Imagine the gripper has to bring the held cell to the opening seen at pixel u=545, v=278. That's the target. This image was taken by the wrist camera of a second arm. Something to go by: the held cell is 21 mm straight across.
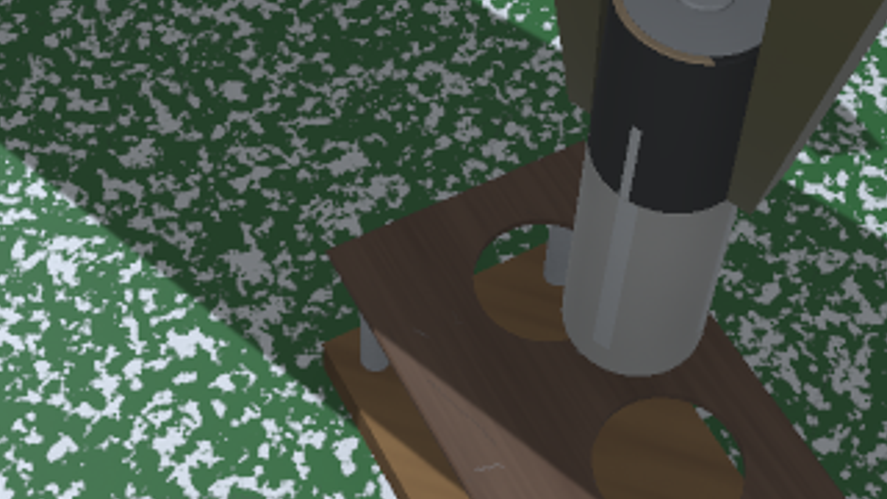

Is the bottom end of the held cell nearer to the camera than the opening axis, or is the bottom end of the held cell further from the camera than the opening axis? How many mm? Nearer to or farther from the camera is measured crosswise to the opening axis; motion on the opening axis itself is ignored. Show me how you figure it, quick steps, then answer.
Bottom at (632, 314), opening at (545, 278)
Gap along the axis ≈ 4.6 mm
Pushed straight in, it lands at (629, 330)
Its miss has a component of 36.1 px nearer to the camera
Scale that way ≈ 5.68 px/mm
Offset = 36.1 / 5.68 = 6.4 mm
Answer: Nearer, 6.4 mm
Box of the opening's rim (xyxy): [473, 218, 616, 341]
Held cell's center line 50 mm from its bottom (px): (679, 101)
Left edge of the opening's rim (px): (474, 265)
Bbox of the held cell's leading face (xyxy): [562, 254, 703, 377]
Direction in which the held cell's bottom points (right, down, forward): [-0.08, 0.64, 0.77]
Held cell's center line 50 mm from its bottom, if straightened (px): (679, 101)
